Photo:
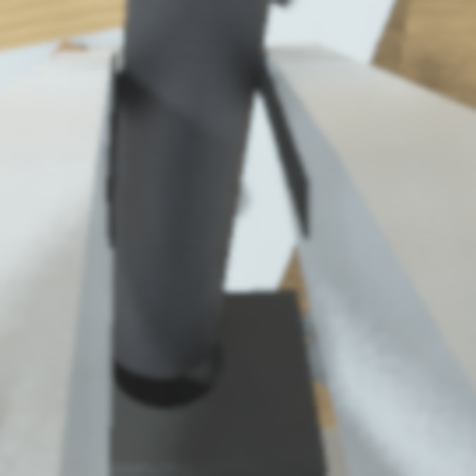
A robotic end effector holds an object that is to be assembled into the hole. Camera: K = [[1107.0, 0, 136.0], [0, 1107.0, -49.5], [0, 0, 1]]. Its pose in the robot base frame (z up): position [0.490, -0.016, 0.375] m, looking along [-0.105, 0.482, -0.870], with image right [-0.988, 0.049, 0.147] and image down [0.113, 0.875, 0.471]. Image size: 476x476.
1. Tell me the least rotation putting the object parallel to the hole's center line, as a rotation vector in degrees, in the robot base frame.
[-1, 1, 6]
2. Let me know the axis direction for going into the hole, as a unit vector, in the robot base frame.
[0.00, 1.00, -0.09]
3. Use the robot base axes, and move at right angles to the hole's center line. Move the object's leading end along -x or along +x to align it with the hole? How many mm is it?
1 mm -x
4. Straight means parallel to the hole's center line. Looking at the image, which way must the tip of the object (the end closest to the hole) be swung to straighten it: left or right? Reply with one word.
right
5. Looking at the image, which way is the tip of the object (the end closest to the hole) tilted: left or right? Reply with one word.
left
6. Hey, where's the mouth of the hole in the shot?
(165, 357)
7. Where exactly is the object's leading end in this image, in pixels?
(158, 327)
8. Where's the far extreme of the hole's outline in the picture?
(163, 309)
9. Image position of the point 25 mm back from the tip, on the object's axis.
(173, 208)
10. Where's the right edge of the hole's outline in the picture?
(223, 355)
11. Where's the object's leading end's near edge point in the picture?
(160, 377)
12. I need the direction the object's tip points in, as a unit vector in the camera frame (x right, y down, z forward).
[-0.07, 0.84, 0.53]
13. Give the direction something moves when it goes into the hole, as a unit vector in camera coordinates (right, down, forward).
[0.04, 0.83, 0.56]
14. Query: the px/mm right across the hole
6.4
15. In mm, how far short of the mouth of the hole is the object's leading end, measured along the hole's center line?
8 mm
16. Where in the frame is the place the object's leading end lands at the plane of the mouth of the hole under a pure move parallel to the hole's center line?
(160, 360)
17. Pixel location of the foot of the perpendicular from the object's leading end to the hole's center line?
(164, 323)
